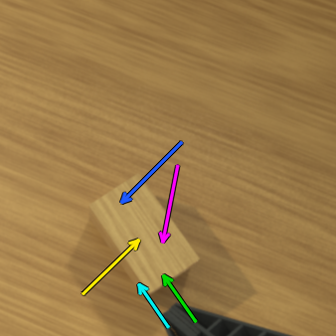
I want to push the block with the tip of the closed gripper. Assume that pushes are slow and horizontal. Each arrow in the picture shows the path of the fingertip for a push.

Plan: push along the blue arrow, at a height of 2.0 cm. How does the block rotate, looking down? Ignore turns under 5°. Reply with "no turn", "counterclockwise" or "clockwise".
counterclockwise
